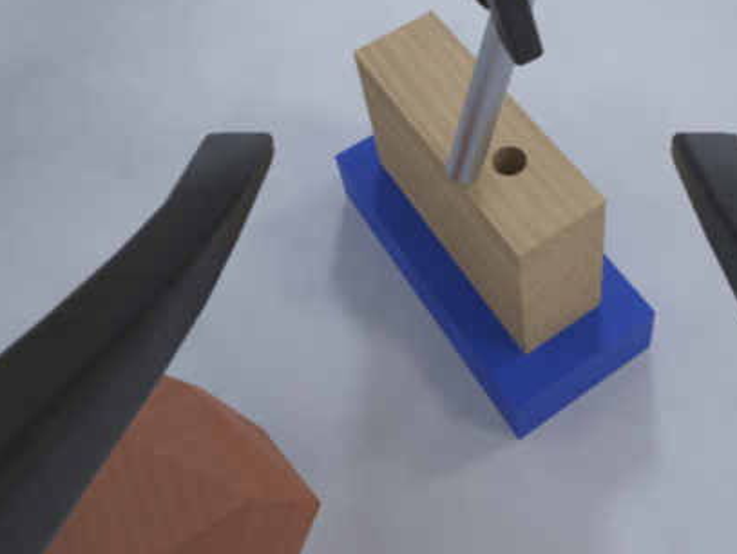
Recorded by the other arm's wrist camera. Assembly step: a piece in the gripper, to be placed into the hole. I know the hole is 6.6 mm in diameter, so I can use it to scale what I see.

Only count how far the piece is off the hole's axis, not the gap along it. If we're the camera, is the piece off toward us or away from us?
toward us

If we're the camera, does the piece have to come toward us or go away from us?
away from us

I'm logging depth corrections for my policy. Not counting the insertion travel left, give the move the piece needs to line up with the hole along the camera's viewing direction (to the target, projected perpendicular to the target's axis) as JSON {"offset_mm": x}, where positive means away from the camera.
{"offset_mm": 3}

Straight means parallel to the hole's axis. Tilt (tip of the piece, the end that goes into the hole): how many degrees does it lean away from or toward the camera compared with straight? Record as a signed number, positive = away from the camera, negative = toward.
-9°

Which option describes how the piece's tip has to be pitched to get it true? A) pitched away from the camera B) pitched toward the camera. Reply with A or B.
A

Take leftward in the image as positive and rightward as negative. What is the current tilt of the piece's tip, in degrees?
17°

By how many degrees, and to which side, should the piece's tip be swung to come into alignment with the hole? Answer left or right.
17 degrees, right

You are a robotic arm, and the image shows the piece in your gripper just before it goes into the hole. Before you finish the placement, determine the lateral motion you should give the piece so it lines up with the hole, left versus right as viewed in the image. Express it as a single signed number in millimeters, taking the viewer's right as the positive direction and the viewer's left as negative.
+9 mm

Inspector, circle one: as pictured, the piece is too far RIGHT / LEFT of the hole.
Left
